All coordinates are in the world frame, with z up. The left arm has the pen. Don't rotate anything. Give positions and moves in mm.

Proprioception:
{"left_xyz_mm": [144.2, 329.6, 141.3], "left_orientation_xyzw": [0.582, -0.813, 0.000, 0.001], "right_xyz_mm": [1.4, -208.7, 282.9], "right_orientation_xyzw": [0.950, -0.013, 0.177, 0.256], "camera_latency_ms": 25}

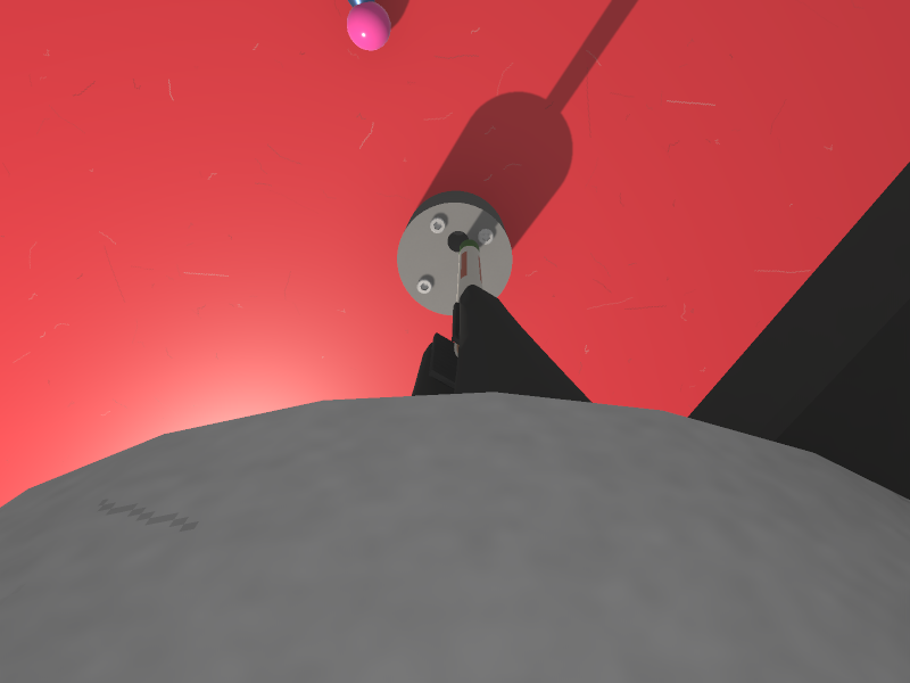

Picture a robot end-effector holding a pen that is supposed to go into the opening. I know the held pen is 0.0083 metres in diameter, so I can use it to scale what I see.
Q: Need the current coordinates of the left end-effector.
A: [144.2, 329.6, 141.3]
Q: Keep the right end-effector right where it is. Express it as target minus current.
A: [0.0, 0.0, 0.0]
